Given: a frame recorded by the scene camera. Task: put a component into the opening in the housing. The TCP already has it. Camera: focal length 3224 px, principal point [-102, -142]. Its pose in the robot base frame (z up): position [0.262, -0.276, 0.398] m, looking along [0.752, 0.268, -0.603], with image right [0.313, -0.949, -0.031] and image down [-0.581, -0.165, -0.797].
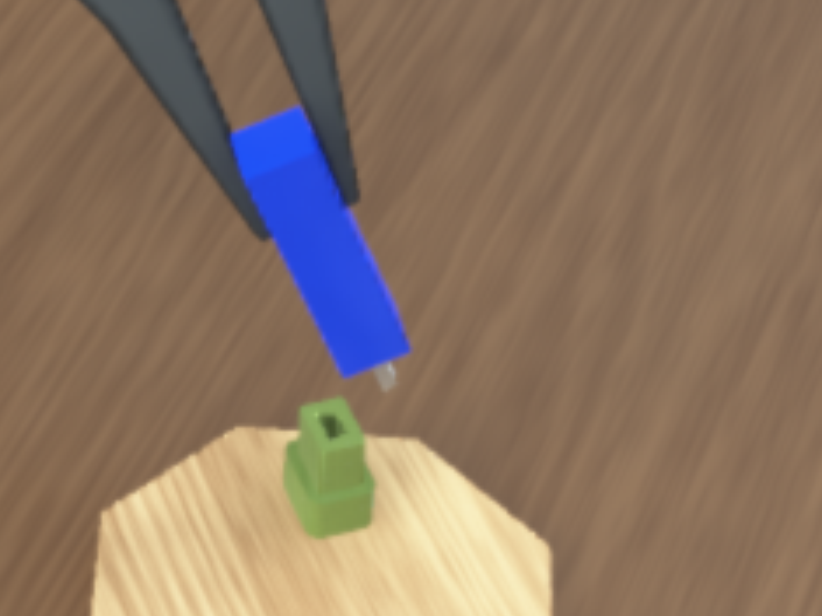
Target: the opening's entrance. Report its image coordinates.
[332, 424]
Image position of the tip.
[387, 379]
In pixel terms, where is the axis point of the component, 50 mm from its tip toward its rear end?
[278, 155]
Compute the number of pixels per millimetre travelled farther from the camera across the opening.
4.6
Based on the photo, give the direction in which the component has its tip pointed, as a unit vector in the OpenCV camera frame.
[0.41, 0.76, 0.51]
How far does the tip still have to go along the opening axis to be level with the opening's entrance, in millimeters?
13 mm
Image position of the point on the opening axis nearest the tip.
[337, 368]
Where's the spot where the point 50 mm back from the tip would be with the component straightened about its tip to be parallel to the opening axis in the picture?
[408, 145]
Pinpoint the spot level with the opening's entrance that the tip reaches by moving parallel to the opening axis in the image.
[383, 435]
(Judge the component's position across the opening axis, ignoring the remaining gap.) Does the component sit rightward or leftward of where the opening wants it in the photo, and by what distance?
Rightward, 8 mm
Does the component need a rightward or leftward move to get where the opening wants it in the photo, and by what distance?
Leftward, 8 mm
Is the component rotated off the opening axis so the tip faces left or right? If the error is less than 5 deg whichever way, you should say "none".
Right
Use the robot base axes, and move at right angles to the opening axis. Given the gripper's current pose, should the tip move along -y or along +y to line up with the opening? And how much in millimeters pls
+y, 8 mm
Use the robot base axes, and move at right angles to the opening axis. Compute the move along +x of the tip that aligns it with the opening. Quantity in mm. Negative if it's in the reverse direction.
0
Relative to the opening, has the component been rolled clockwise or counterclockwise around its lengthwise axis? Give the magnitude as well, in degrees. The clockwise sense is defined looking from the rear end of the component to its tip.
Hard to tell from this view: probably between 24 deg clockwise and 13 deg counterclockwise. A closer look or another angle would help.
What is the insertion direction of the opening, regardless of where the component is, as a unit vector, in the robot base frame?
[0.00, 0.00, -1.00]
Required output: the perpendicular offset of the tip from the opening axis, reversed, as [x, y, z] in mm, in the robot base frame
[0.1, 8.2, 0.0]
